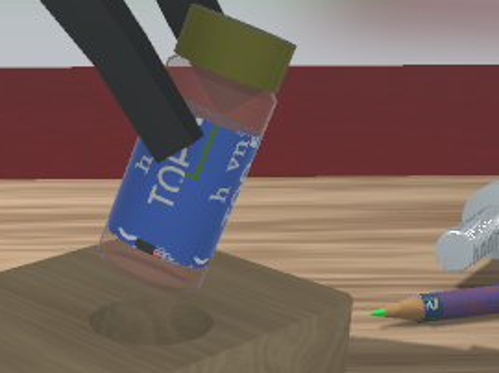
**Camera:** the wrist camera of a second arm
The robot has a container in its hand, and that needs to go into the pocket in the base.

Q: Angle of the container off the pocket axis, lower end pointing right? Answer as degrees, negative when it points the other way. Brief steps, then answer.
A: Lower end at [146, 271]
50 mm back along its center line: [218, 90]
If it were straight, that would be at [149, 79]
The difference has a component of 69.5 px right
At about 4.02 px/mm, that's 69.5 / 4.02 = 17.3 mm
Its upper end leans asin(17.3 / 50) = 20° that way, so its lower end points left
Answer: -20
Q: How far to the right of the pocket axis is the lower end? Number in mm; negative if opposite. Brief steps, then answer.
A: Lower end at [146, 271], pocket at [151, 320]
Gap along the axis ≈ 13.8 mm
Pushed straight in, it lands at [146, 319]
Its miss has a component of 5.3 px left
Scale that way ≈ 3.68 px/mm
Offset = 5.3 / 3.68 = 1.4 mm
Answer: -1.4
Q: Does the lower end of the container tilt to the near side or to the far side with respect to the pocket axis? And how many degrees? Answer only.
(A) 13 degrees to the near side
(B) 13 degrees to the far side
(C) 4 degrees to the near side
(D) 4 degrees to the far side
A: C
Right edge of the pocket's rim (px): [213, 321]
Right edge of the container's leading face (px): [190, 287]
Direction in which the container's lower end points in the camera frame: [-0.35, 0.86, 0.37]
